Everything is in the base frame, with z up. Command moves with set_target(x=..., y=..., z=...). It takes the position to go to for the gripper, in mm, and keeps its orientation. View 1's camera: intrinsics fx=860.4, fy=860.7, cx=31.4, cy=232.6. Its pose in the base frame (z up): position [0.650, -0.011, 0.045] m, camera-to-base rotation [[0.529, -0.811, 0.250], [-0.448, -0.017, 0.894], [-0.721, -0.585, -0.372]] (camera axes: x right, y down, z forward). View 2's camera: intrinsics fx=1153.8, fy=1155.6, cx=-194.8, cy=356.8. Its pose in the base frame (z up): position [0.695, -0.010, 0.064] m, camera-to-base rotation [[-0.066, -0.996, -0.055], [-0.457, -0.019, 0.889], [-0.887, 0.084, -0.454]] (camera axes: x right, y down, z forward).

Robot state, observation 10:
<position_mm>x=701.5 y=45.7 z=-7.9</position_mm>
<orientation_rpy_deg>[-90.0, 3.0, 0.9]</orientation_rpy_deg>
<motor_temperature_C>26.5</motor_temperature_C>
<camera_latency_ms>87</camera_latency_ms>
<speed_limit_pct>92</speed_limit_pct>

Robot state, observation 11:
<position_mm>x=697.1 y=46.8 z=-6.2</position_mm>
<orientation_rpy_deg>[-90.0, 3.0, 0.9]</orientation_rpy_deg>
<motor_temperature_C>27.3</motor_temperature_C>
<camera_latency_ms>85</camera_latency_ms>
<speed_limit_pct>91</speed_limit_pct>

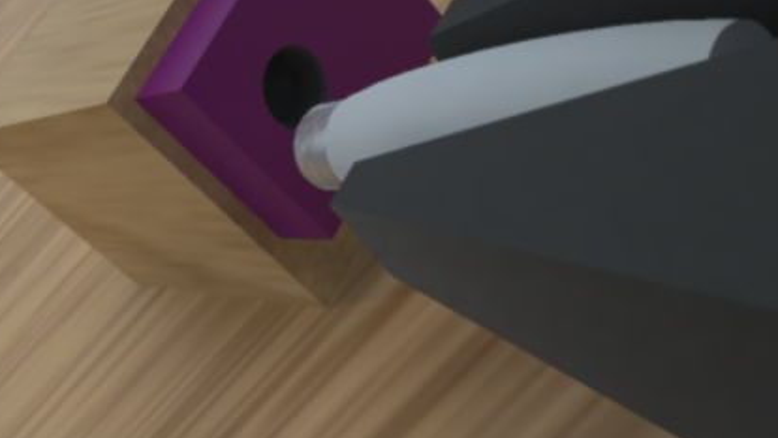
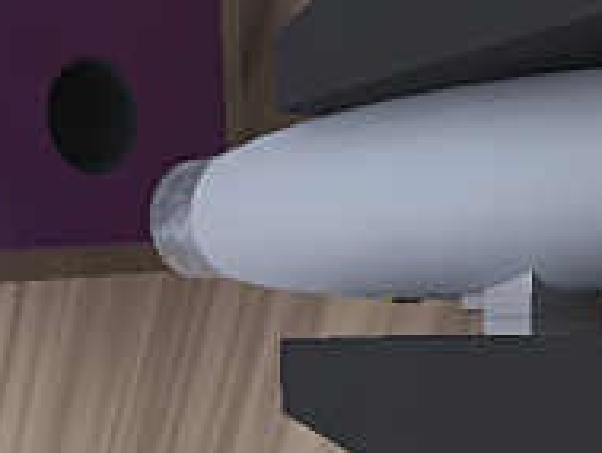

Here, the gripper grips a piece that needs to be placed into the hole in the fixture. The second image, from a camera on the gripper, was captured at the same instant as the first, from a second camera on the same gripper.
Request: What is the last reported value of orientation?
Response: [-90.0, 3.0, 0.9]
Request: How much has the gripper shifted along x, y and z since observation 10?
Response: x=-4.4 y=1.1 z=1.7
